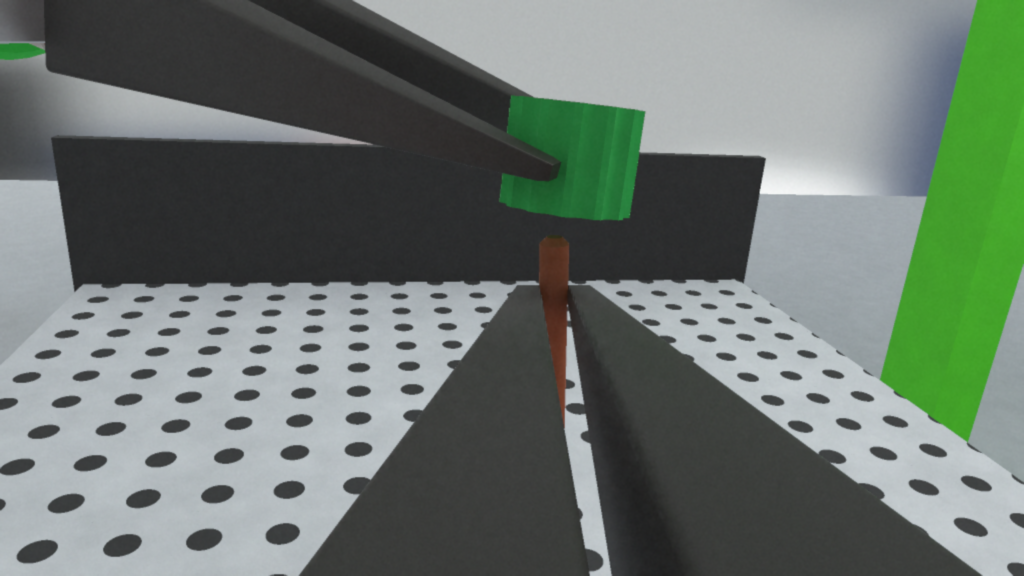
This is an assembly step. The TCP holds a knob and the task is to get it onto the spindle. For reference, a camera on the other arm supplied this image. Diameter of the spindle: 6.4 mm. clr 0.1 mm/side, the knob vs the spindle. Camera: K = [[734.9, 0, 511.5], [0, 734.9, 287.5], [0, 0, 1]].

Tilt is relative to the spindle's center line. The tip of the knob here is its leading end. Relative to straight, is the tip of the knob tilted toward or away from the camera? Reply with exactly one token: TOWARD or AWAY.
TOWARD

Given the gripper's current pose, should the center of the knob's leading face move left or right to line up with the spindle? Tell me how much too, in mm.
1.9 mm left

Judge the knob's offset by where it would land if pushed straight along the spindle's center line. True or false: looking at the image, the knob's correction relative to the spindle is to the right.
False

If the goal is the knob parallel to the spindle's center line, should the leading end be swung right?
Yes

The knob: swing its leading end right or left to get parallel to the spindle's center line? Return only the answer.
Right

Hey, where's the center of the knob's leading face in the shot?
x=564, y=208

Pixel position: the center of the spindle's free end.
x=554, y=236

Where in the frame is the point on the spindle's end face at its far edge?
x=554, y=234

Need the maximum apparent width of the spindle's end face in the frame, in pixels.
15

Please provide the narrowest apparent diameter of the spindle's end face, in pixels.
4

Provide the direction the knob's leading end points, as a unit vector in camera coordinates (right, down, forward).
[-0.11, 0.97, 0.23]

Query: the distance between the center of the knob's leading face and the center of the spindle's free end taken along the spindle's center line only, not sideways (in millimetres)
6.5

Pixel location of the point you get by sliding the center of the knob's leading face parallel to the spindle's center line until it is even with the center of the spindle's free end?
x=563, y=238
